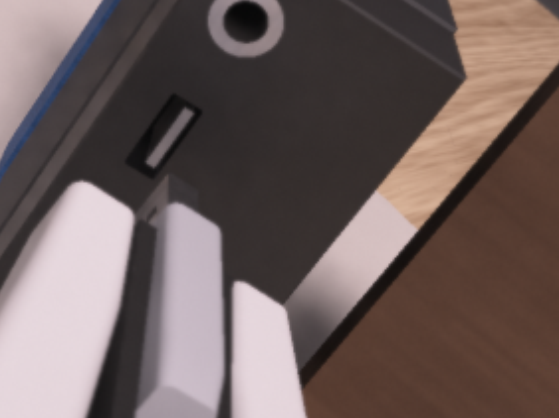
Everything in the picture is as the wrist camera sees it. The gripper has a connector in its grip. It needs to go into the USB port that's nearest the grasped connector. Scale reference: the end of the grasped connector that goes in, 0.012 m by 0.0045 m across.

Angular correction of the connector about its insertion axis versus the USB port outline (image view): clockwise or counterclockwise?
counterclockwise

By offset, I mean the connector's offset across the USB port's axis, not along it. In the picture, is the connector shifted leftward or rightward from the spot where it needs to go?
It's shifted rightward.

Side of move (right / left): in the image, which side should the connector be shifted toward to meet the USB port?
Left

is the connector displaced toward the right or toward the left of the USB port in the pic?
toward the right

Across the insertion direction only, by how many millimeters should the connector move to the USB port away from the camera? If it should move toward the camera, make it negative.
-4.5 mm

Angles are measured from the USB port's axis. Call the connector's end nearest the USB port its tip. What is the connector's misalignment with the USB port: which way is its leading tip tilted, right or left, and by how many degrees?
Left, 4 degrees

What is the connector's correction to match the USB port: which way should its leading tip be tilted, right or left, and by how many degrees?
Right, 4 degrees

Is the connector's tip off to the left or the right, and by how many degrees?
The left, 4°
